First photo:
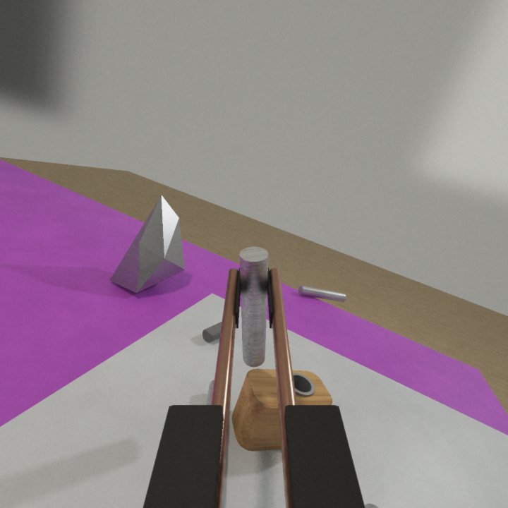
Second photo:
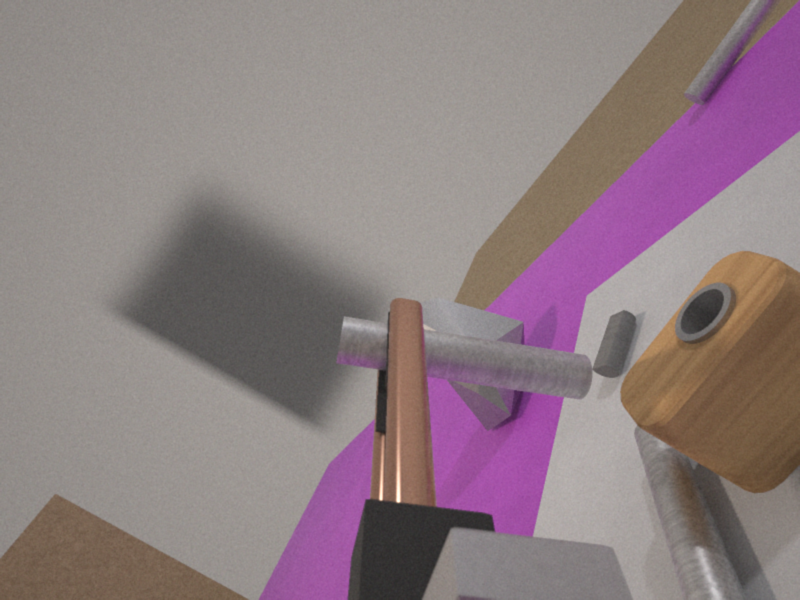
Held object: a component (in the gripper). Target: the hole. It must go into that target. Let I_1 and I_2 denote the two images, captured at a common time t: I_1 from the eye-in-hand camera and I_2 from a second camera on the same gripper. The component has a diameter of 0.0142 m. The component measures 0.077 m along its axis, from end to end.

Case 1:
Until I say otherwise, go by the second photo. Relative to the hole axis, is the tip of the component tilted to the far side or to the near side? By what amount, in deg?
Far side, 7°
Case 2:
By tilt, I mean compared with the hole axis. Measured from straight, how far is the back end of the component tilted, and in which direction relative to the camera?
7°, toward the camera
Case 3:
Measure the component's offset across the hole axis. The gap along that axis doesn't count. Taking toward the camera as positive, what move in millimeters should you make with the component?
10.8 mm
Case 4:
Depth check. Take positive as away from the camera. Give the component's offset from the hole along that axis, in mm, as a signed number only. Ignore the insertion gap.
+10.8
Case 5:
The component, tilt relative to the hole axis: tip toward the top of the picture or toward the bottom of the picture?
Up
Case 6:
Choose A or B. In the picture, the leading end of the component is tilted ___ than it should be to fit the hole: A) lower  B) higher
B
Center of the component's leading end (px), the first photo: [253, 357]
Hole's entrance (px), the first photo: [300, 383]
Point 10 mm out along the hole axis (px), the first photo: [305, 371]
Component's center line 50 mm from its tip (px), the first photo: [253, 296]
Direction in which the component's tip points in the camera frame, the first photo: [0.00, 0.85, 0.52]
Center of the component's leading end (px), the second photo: [581, 376]
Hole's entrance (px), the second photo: [701, 311]
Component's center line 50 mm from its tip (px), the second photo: [426, 353]
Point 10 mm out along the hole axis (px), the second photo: [672, 293]
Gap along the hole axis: 12.9 mm
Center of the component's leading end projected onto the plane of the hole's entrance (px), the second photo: [615, 397]
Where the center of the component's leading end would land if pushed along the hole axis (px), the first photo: [248, 373]
